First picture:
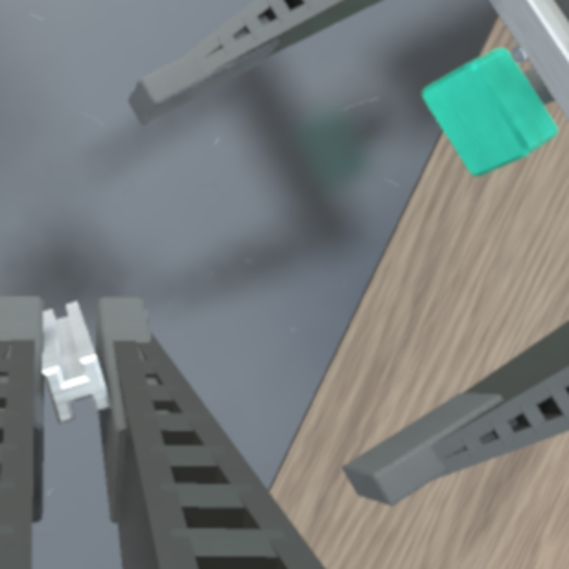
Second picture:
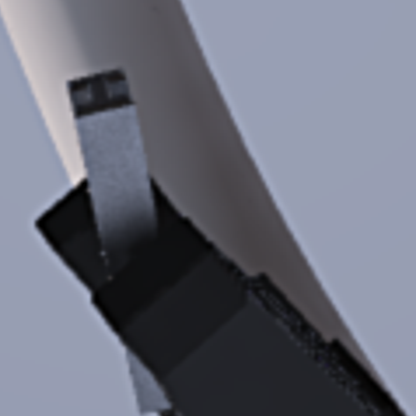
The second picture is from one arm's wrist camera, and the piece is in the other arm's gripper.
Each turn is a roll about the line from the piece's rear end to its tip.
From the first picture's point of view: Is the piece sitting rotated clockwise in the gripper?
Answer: No
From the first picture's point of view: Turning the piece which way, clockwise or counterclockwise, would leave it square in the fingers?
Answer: Clockwise
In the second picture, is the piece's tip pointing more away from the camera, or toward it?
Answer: Toward
